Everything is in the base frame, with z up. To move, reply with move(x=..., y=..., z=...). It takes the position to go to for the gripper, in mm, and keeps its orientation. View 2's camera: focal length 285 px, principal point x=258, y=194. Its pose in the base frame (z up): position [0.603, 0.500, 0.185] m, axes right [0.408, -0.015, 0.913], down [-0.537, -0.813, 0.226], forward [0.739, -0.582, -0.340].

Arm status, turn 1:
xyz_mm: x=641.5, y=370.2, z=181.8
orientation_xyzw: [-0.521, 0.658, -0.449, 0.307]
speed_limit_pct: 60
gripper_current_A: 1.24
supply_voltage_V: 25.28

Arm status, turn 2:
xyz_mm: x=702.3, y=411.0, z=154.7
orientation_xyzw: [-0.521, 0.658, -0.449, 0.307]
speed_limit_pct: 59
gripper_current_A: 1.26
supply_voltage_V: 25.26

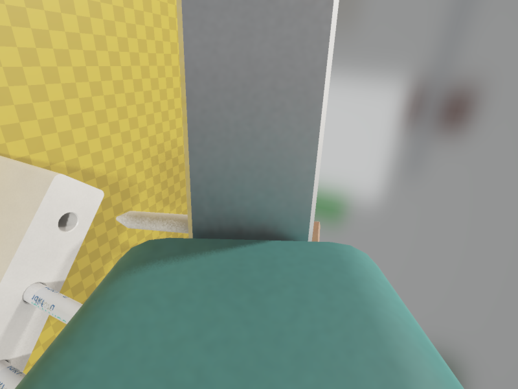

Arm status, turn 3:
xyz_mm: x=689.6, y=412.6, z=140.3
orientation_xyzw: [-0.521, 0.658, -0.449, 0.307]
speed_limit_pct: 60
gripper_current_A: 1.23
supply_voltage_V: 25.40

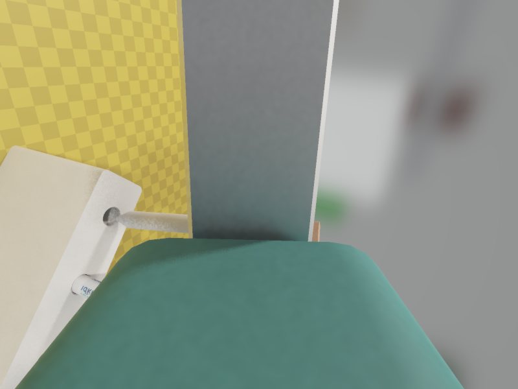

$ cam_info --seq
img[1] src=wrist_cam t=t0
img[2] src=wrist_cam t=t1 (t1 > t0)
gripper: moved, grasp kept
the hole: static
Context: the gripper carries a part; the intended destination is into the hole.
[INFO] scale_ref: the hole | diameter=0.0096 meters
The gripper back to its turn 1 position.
move(x=641.5, y=370.2, z=181.8)
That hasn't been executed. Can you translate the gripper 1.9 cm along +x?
move(x=708.6, y=412.6, z=140.3)
